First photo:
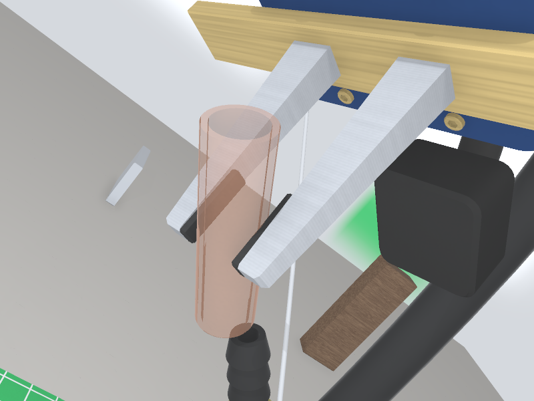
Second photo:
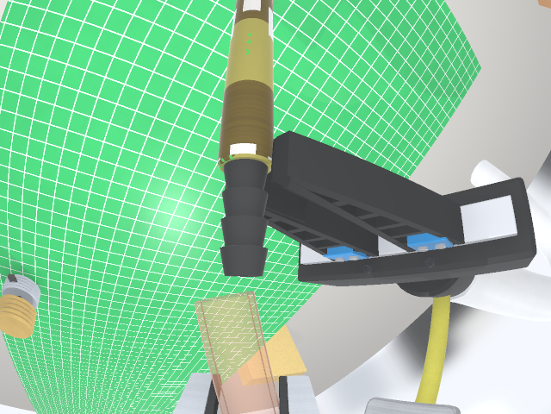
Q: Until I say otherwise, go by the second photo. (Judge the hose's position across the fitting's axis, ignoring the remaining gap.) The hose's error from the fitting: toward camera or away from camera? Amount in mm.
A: Away from camera, 3.5 mm.

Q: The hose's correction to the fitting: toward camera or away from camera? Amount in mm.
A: Toward camera, 3.5 mm.

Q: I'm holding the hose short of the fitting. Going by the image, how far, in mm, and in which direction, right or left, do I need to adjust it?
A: 4.6 mm, right

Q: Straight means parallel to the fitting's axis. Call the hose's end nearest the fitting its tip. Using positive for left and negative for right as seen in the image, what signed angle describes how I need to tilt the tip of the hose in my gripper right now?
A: -11.9°

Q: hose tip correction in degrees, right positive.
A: 11.9
